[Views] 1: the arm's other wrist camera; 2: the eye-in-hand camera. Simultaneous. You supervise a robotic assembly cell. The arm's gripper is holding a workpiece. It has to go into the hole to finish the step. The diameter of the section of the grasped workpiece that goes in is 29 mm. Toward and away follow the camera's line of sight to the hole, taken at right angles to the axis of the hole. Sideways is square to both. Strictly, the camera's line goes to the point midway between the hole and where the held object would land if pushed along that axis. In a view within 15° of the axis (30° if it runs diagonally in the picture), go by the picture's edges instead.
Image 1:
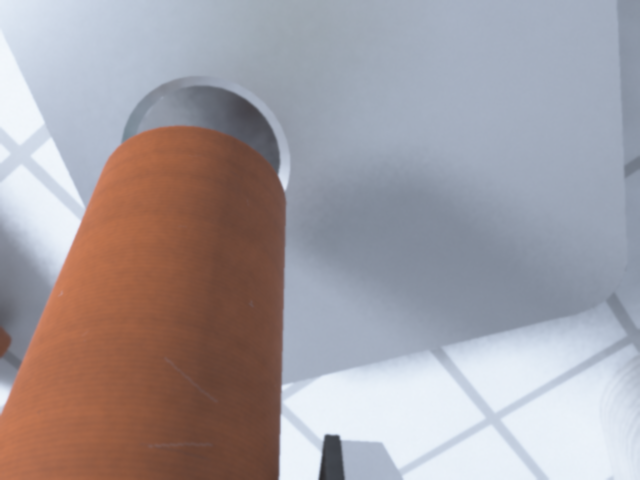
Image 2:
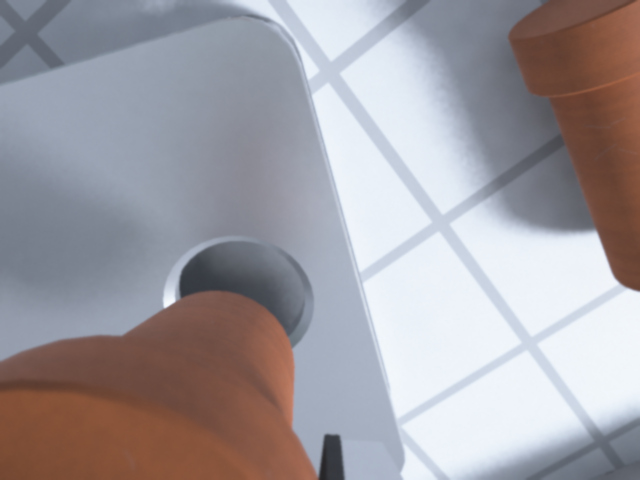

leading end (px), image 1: (195, 203)
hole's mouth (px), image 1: (206, 162)
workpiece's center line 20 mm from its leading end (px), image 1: (175, 302)
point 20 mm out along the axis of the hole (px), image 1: (187, 194)
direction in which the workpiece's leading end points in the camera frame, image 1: [-0.03, -0.70, 0.71]
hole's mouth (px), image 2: (239, 304)
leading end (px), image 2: (215, 369)
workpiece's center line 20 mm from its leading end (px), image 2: (194, 407)
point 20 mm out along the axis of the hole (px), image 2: (228, 358)
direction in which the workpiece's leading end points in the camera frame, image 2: [-0.04, -0.03, 1.00]
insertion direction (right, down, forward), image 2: [-0.03, -0.40, 0.92]
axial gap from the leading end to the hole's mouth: 23.7 mm
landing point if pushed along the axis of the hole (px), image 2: (230, 304)
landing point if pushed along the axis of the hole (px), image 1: (216, 163)

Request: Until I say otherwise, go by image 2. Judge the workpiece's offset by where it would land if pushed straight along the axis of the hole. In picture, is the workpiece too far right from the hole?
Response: No

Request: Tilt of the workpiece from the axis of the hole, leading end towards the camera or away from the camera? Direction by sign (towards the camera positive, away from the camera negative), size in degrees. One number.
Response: -21

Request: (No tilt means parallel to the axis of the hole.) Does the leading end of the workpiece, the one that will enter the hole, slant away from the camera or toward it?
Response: away

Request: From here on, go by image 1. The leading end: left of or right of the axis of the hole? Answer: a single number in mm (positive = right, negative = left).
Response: 1.8

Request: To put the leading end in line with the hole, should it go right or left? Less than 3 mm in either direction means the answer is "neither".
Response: neither
